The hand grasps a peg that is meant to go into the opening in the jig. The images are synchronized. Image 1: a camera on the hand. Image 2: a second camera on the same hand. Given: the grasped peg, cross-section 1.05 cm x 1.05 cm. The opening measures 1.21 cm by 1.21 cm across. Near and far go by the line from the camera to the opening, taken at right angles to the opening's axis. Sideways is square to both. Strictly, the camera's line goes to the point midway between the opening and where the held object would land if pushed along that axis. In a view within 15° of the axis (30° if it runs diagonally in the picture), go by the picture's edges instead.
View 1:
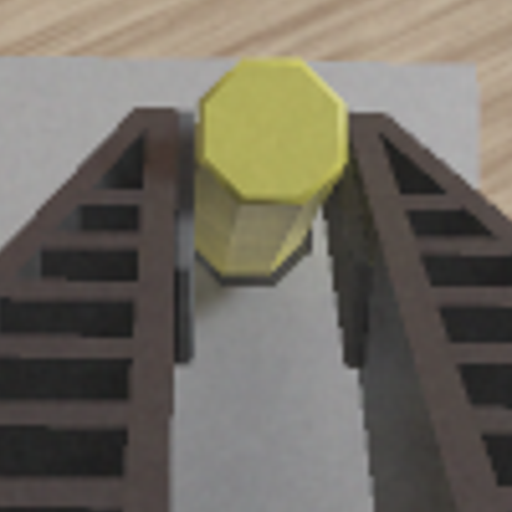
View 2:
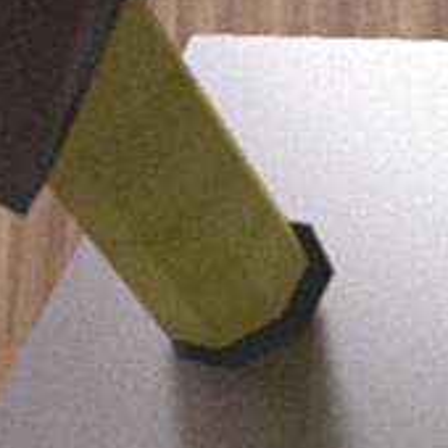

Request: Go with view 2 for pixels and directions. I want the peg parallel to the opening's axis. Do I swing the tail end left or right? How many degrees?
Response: 0 degrees

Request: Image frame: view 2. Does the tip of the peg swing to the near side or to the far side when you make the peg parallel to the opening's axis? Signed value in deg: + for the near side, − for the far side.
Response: 0

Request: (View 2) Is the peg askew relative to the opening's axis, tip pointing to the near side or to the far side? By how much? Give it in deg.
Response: 0 degrees
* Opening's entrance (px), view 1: [248, 223]
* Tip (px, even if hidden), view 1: [245, 218]
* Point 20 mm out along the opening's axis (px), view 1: [258, 188]
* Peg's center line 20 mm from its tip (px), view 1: [255, 184]
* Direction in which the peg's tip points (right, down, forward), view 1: [-0.02, 0.20, 0.98]
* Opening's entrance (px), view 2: [243, 291]
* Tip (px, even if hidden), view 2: [230, 283]
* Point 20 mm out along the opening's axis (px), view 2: [111, 107]
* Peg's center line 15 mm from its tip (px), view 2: [133, 147]
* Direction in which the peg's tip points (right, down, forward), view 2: [0.52, 0.49, 0.70]
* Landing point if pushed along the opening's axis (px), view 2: [239, 295]
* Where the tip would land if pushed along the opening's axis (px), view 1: [244, 220]
